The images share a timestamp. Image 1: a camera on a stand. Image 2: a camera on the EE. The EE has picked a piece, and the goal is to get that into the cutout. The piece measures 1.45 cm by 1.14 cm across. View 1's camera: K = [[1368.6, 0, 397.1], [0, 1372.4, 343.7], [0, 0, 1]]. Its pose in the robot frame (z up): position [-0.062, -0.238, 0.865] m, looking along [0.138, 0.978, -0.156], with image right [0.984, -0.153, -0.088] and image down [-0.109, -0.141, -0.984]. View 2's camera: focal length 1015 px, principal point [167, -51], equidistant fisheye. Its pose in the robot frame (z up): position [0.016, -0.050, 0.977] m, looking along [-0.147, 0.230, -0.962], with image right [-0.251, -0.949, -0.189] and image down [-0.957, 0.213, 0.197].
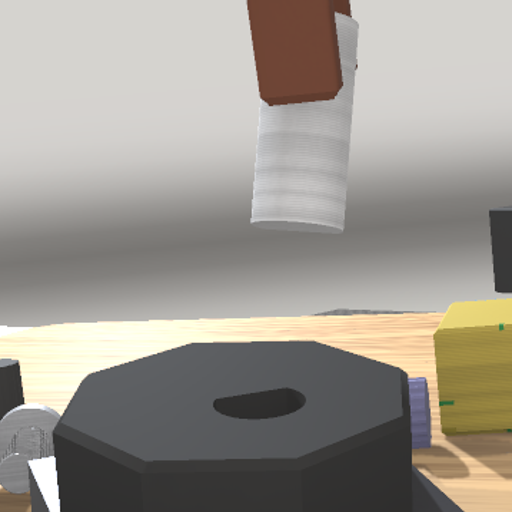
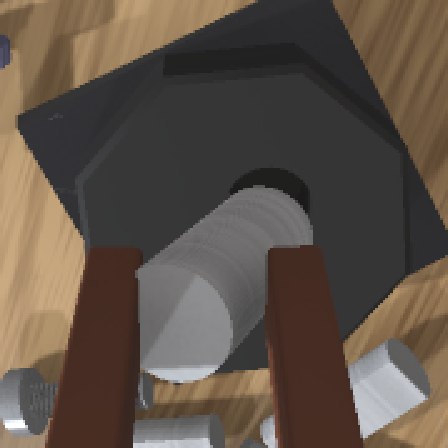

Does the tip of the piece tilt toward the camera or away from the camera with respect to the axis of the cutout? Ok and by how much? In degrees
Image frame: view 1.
21° toward
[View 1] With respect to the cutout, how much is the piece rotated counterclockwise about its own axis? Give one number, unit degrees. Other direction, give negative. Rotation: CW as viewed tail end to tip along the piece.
-28
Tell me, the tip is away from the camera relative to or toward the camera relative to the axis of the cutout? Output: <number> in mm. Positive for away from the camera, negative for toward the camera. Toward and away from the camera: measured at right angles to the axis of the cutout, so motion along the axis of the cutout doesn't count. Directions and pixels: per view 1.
1.6
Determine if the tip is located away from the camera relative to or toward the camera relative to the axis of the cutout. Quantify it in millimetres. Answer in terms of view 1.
1.6 mm away
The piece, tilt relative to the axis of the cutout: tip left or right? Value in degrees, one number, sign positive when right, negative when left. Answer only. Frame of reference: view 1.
-7
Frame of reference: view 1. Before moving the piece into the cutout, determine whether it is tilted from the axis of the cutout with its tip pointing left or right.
Left
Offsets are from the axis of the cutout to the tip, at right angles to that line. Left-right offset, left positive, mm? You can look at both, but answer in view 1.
-7.2 mm
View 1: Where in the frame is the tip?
[297, 227]
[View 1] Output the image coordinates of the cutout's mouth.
[259, 401]
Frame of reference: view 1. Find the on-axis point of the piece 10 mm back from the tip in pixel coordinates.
[302, 164]
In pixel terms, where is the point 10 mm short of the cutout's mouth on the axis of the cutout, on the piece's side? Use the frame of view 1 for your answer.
[256, 343]
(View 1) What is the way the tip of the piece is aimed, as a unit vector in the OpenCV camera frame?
[-0.07, 1.00, -0.05]
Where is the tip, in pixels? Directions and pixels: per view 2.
[263, 236]
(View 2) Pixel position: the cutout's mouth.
[268, 209]
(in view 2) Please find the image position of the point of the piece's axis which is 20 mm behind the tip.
[211, 285]
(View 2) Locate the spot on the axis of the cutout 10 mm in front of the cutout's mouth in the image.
[272, 231]
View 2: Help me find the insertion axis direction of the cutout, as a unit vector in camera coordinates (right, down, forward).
[0.03, -0.11, 0.99]
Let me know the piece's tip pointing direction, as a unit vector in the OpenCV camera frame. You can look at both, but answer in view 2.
[0.40, -0.05, 0.92]
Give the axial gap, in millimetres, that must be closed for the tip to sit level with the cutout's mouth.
28.2 mm
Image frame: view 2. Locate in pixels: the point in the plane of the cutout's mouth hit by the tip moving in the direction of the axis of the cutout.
[252, 171]
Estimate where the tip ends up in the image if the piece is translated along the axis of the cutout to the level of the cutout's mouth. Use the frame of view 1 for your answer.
[303, 396]
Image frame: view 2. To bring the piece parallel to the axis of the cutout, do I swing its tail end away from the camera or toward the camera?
Away
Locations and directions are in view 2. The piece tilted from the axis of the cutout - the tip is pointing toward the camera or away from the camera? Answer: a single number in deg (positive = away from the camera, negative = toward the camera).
8
